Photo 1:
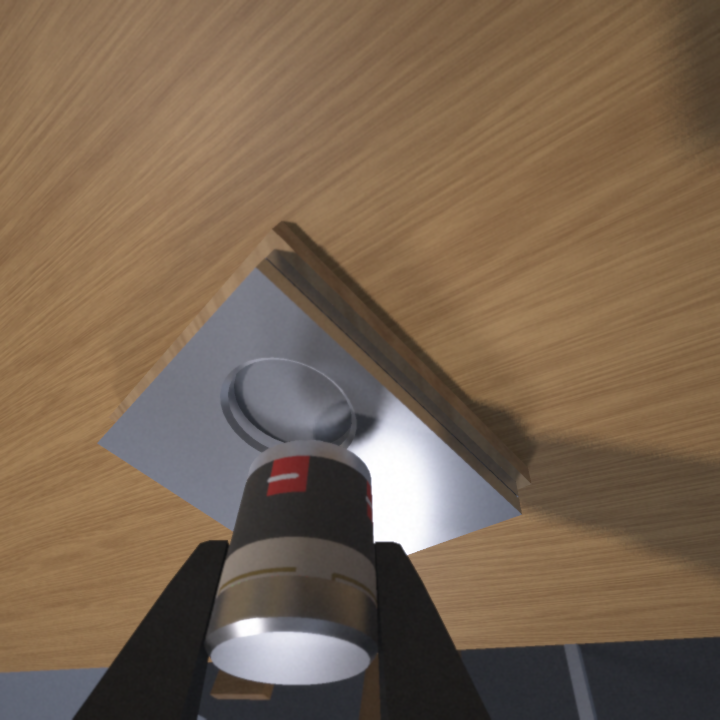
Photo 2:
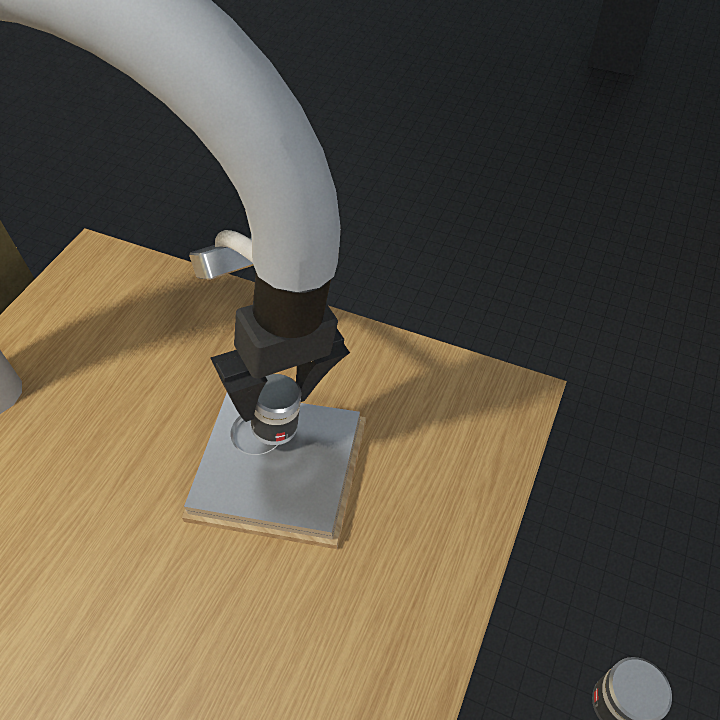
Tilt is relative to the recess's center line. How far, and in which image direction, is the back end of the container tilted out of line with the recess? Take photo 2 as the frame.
10° to the right
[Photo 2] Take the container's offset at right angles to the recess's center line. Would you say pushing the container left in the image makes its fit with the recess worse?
No
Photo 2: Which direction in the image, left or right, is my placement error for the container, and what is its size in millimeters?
Right, 14.6 mm
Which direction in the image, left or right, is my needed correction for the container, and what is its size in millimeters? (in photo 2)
Left, 14.6 mm
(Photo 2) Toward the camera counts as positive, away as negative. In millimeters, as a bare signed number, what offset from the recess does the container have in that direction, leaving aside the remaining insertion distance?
9.2
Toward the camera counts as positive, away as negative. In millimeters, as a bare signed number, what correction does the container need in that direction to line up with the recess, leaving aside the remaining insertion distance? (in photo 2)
-9.2
